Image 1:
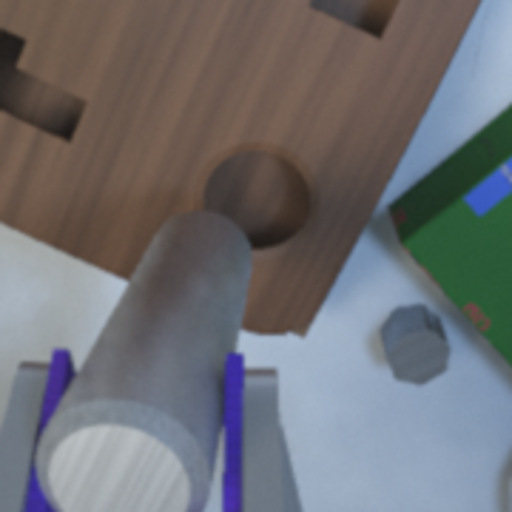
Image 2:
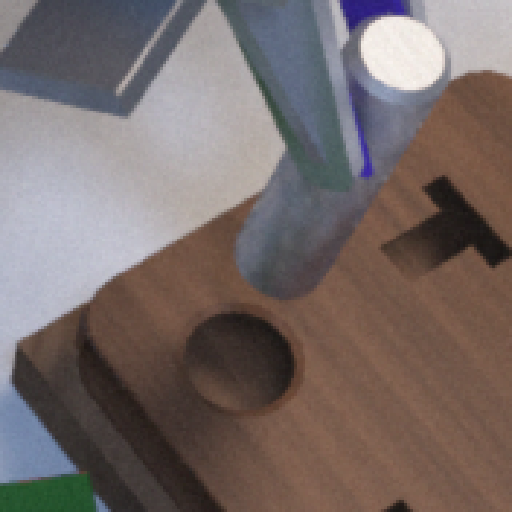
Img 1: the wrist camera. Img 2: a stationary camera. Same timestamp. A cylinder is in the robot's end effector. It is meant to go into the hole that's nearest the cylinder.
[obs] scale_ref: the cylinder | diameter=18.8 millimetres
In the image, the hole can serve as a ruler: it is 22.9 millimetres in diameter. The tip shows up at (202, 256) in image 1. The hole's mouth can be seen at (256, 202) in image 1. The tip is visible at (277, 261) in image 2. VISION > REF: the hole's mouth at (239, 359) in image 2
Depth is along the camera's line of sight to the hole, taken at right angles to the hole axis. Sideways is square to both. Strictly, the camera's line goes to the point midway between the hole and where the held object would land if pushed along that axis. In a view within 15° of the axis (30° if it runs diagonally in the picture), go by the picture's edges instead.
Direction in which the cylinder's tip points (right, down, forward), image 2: [-0.12, 0.47, 0.87]
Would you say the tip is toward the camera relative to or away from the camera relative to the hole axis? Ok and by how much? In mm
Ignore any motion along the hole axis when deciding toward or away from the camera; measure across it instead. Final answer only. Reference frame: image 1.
Away, 2 mm
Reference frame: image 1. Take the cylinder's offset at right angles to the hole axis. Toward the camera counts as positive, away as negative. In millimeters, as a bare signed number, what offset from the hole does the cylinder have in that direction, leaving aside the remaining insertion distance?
-2
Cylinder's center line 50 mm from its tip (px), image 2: (353, 135)
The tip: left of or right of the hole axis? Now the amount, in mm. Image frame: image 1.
Left, 9 mm
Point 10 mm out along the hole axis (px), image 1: (255, 220)
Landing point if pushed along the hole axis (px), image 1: (211, 206)
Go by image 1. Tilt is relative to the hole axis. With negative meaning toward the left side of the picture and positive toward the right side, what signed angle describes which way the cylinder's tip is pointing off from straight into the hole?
+3°
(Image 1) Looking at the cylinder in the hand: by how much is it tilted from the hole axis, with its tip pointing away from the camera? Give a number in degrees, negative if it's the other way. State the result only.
6
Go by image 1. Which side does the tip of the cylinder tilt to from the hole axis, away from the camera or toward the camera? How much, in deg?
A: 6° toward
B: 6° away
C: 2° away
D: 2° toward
B
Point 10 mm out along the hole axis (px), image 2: (247, 336)
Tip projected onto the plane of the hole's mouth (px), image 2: (257, 322)
